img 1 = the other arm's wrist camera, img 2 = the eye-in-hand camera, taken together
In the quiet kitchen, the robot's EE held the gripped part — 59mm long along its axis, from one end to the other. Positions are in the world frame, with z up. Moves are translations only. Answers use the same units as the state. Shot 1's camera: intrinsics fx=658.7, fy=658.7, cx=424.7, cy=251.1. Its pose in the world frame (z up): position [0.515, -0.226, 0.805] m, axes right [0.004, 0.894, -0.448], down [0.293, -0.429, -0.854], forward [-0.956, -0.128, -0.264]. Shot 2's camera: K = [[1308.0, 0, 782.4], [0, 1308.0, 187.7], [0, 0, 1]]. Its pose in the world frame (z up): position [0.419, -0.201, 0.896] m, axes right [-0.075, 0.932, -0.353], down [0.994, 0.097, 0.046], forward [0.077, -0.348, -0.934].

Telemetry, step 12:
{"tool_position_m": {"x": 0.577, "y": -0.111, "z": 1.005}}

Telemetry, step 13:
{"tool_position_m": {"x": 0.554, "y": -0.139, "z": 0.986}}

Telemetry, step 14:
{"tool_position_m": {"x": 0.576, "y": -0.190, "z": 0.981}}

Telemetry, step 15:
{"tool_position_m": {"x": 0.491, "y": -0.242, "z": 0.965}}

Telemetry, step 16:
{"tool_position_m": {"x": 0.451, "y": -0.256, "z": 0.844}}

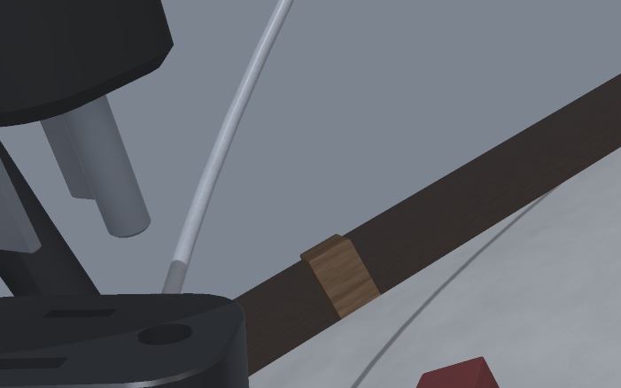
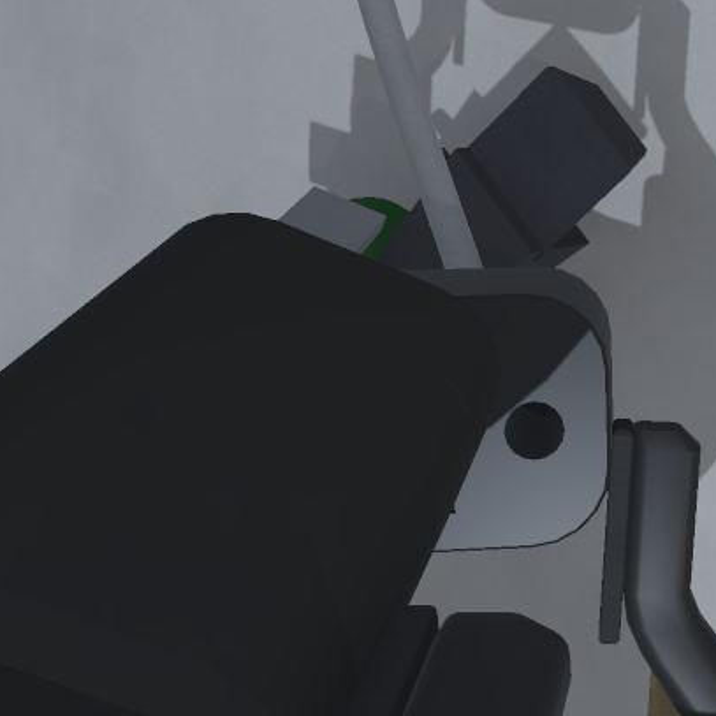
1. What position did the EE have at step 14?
{"x": 0.576, "y": -0.190, "z": 0.981}
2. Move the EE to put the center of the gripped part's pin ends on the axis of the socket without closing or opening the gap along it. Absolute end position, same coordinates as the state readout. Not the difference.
{"x": 0.465, "y": -0.250, "z": 0.841}
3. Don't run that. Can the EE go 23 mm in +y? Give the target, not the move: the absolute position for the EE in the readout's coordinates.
{"x": 0.451, "y": -0.233, "z": 0.844}
